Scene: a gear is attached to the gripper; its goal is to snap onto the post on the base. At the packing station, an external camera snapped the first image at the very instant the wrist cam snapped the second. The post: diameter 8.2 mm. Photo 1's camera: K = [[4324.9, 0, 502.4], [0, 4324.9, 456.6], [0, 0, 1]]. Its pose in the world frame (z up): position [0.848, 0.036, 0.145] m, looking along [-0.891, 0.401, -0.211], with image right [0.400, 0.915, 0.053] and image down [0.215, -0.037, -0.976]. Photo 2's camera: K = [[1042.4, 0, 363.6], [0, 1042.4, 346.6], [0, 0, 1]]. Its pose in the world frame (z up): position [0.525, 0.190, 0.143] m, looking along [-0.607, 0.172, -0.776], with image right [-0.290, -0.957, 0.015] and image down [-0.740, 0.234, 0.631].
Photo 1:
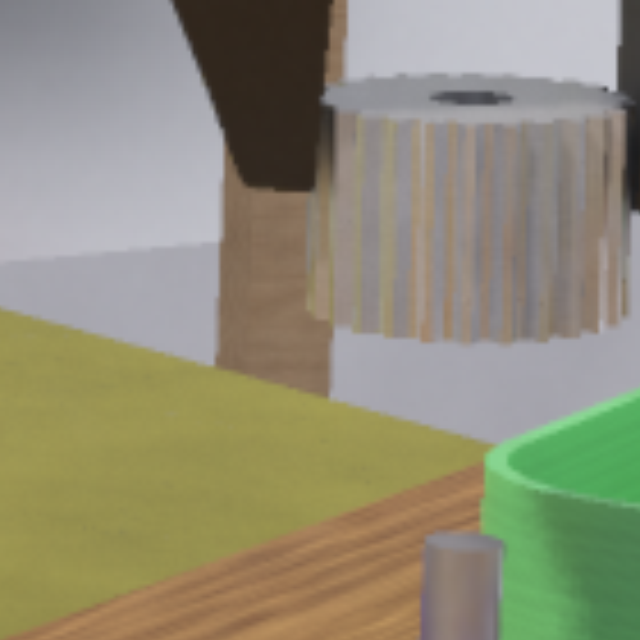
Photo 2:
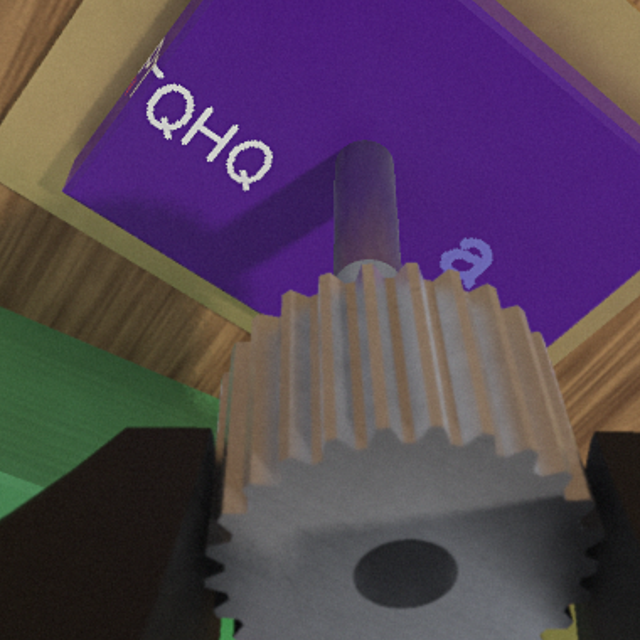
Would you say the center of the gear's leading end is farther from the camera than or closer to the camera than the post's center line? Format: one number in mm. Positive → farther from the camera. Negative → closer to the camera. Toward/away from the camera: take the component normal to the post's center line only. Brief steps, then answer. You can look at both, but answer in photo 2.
Photo 2: leading end at (387, 402), post at (368, 288)
Photo 1: leading end at (467, 309), post at (464, 541)
Let g be the gap along the axis, d the offset away from photo 2's camera, and s the offset to the right in photo 2
s ≈ 1.6 mm
In photo 2 it looks 11.0 mm out along the axis: 0.59 g + 0.81 d - 0.01 s = 11.0
In photo 1 it looks 23.0 mm out along the axis: 0.97 g + 0.23 d - 0.04 s = 23.0
Solving: g = 24.8 mm, d = -4.5 mm
=> -4.5
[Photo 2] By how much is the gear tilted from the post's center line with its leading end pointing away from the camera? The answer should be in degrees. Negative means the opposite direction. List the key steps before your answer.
If it were straight, the gear would be seen about 42° from end-on
It's seen about 41° from end-on
Its rear end leans 42 - 41 = 1° closer to the camera, so its leading end points farther from the camera
=> +1
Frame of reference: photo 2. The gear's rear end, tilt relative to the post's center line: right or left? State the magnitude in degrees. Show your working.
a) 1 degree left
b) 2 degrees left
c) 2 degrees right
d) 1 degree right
Leading end at (387, 402)
20 mm back along its center line: (404, 562)
If it were straight, that would be at (395, 566)
The difference has a component of 8.8 px right
At about 12.26 px/mm, that's 8.8 / 12.26 = 0.7 mm
Its rear end leans asin(0.7 / 20) = 2° that way, so its leading end points left
=> c
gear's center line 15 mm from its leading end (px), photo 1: (470, 161)
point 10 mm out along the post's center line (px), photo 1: (469, 445)
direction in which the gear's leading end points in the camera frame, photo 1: [-0.02, 0.97, 0.24]
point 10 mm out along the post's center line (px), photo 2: (369, 341)
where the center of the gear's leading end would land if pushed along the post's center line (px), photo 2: (380, 257)
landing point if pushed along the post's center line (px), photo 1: (455, 551)
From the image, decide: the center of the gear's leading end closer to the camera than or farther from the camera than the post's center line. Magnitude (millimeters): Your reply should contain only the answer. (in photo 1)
4.5 mm closer
